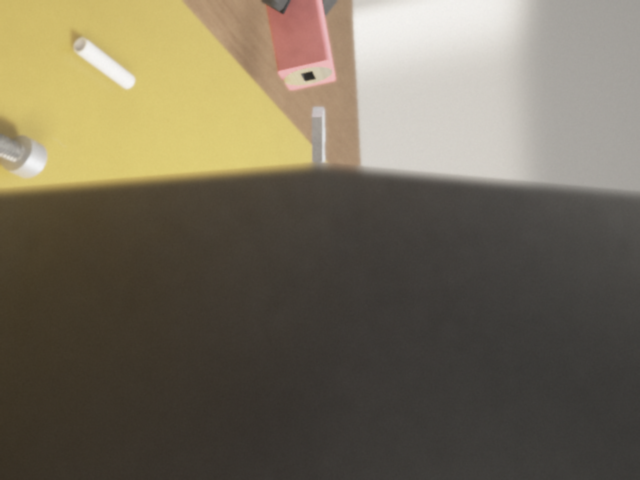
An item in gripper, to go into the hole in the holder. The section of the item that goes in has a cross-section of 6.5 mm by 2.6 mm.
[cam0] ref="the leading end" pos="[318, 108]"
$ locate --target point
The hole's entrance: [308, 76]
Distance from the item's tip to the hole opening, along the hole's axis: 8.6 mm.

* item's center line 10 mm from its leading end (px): [318, 147]
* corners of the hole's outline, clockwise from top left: [300, 73], [312, 70], [316, 79], [304, 81]
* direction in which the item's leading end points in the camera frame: [0.00, -1.00, 0.00]
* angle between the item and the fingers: 72°
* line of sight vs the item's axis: 75°
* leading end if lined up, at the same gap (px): [314, 109]
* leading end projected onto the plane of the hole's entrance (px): [312, 74]
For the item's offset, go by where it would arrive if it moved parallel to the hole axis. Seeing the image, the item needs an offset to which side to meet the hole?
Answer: The left
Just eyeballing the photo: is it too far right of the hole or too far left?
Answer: It's too far right.
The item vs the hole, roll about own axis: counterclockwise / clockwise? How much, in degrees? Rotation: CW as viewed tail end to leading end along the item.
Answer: clockwise, 2°
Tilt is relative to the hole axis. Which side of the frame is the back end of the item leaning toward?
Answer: Left
